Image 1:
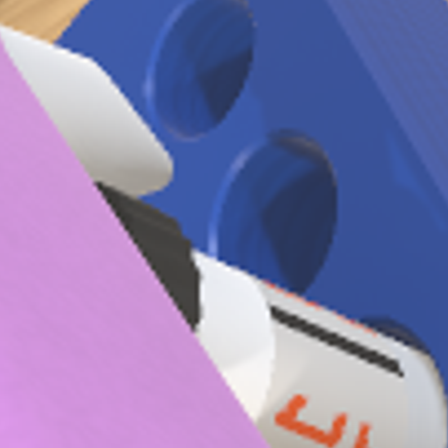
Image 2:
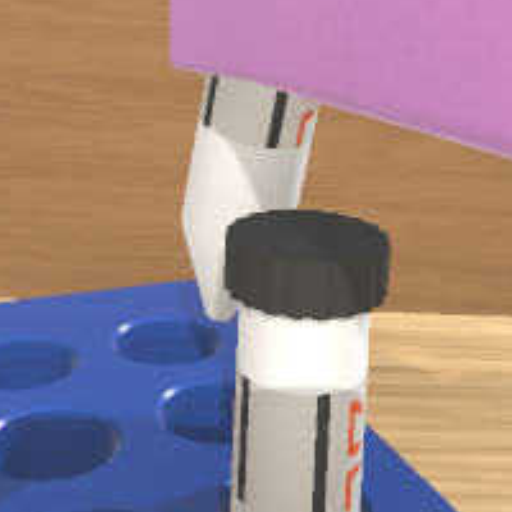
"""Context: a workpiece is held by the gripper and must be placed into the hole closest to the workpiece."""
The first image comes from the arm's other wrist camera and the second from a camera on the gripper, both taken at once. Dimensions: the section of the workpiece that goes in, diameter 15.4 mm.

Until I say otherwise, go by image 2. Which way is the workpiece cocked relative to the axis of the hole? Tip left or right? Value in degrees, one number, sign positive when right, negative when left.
-8

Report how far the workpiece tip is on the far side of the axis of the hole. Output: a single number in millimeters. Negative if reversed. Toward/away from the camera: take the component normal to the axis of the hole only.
0.2

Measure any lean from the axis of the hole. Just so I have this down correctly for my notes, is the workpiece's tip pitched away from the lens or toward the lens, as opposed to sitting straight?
Away

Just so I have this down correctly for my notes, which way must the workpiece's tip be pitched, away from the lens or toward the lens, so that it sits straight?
Toward

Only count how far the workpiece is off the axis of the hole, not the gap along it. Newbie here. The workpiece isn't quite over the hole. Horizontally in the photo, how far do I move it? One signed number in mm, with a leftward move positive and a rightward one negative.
-0.7 mm

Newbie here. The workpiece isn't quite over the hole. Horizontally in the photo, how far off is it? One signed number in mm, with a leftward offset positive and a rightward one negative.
+0.7 mm
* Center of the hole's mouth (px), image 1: [270, 219]
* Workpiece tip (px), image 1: [157, 170]
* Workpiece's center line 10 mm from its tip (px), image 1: [88, 146]
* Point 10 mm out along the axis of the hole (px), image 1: [194, 184]
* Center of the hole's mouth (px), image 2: [220, 409]
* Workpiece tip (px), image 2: [219, 313]
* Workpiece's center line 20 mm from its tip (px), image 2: [243, 186]
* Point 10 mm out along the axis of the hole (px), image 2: [223, 341]
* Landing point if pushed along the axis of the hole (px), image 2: [215, 408]
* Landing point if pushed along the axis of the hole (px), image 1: [265, 219]
